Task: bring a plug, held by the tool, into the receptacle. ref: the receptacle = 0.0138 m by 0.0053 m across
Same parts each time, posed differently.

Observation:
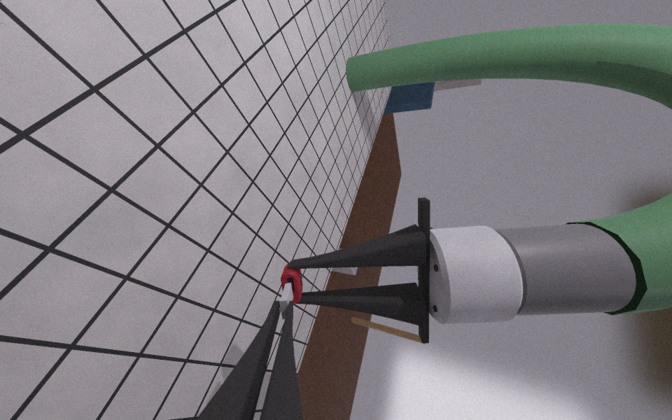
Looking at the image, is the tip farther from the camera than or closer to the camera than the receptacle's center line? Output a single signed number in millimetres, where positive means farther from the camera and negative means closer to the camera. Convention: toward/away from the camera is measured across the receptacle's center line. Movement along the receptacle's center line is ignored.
0

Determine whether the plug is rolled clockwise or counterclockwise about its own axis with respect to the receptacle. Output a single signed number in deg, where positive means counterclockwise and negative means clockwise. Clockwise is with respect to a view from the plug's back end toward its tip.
0

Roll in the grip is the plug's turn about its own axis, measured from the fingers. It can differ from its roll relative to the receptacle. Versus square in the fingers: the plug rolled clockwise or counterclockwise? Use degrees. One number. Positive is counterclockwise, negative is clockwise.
8

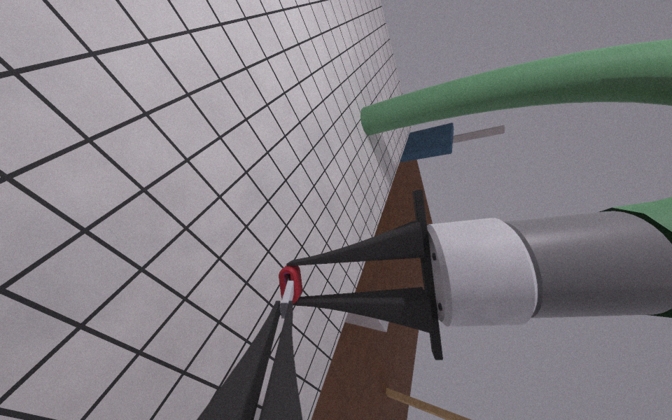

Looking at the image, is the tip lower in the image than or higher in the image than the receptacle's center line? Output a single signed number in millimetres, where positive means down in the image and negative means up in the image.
2

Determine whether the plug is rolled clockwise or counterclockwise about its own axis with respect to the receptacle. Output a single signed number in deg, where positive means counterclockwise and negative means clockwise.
-11

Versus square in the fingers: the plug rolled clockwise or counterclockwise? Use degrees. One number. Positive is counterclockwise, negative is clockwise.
-1

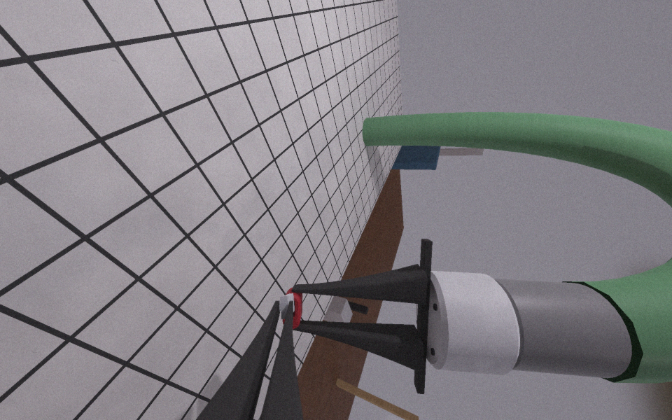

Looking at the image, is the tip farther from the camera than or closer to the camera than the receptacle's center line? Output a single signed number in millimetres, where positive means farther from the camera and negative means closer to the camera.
-9

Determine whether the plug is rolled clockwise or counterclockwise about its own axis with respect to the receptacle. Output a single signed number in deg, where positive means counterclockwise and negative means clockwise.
9

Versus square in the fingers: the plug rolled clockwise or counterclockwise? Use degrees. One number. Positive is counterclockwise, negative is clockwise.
7
